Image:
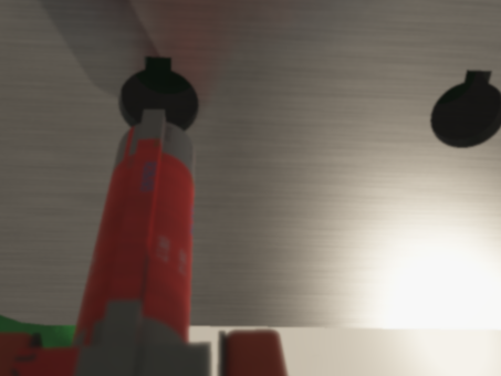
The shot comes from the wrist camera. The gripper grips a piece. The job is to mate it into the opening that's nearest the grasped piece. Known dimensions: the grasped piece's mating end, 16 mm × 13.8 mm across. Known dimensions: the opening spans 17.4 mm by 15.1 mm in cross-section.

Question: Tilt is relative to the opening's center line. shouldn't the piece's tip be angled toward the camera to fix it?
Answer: yes
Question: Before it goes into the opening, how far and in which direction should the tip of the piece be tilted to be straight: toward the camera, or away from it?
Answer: 2° toward the camera
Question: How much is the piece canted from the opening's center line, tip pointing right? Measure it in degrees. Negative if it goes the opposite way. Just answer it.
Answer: -1
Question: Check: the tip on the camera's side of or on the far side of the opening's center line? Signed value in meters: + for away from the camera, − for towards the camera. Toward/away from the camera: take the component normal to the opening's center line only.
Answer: +0.0047
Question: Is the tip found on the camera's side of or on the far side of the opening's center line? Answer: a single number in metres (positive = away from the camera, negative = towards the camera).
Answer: +0.0047
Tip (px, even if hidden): [156, 153]
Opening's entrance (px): [158, 104]
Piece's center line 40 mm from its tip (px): [135, 310]
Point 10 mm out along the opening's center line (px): [153, 130]
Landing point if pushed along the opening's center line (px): [161, 126]
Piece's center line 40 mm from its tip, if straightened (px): [126, 316]
